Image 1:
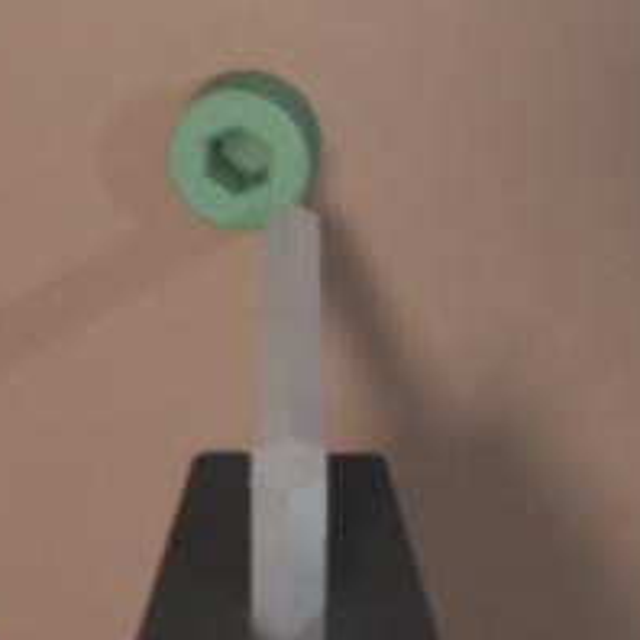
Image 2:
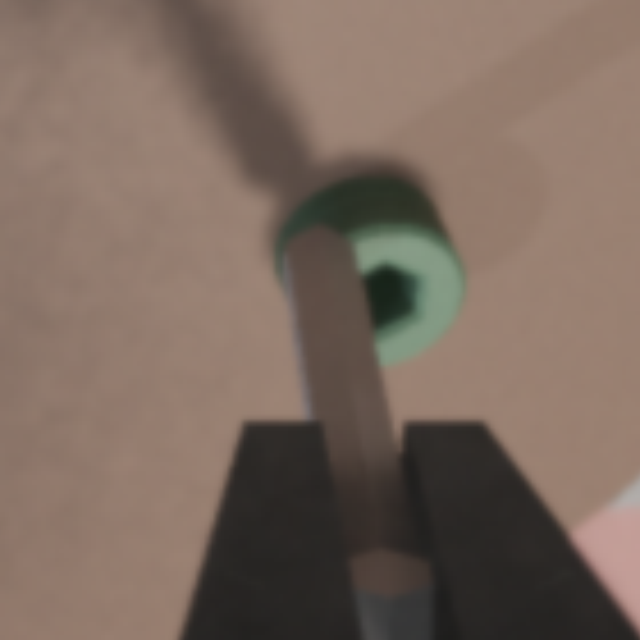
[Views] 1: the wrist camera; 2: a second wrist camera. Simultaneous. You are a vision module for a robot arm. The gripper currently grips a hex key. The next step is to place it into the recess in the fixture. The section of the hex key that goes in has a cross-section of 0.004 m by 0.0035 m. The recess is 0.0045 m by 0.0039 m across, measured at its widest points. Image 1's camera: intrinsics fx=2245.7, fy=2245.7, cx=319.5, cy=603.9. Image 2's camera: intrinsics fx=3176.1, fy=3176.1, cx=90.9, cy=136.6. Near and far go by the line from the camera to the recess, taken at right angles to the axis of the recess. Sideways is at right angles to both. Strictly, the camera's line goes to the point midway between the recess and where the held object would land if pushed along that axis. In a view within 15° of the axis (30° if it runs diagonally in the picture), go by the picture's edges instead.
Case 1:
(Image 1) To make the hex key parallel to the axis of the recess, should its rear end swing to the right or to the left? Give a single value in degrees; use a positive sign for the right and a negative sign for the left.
-15
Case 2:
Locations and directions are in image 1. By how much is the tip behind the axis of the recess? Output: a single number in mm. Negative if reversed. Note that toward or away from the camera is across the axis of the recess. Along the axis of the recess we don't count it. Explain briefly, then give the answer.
Image 1: tip at [290, 227], recess at [235, 164]
Image 2: tip at [318, 259], recess at [382, 301]
Let g be the gap along the axis, d the offset away from image 1's camera, and s the offset to the right in image 1
s ≈ 4.9 mm
In image 1 it looks 1.4 mm out along the axis: 0.39 g + 0.92 d - 0.04 s = 1.4
In image 2 it looks -3.2 mm out along the axis: 0.63 g - 0.5 d - 0.59 s = -3.2
Solving: g = 0.7 mm, d = 1.5 mm
So: 1.5
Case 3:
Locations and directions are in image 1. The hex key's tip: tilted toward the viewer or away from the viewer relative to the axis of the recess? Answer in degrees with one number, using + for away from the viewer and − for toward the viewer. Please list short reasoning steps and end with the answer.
Tip at [290, 227]
30 mm back along its center line: [288, 553]
If it were straight, that would be at [184, 434]
The difference has a component of 65.2 px away from the viewer
At about 16.54 px/mm, that's 65.2 / 16.54 = 3.9 mm
Its rear end leans asin(3.9 / 30) = 7° that way, so its tip points toward the viewer
So: -7
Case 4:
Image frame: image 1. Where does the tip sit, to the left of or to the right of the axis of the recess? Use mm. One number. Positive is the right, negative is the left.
4.9
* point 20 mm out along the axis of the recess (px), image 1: [160, 285]
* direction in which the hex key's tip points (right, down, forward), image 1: [0.00, -0.70, 0.71]
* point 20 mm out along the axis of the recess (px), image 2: [492, 553]
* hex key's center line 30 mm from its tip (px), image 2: [367, 525]
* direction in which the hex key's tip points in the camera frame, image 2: [0.00, -0.33, 0.94]
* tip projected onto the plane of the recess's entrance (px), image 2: [315, 252]
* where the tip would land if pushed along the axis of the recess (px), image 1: [292, 223]
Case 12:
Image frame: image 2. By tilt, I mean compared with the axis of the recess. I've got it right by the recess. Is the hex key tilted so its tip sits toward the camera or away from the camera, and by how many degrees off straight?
Tip away from the camera, 17°
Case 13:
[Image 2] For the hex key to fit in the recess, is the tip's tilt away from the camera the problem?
Yes
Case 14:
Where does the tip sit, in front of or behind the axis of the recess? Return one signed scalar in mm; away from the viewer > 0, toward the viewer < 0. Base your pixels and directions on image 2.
-4.7
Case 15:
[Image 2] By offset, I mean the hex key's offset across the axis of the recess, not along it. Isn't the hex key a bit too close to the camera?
Yes
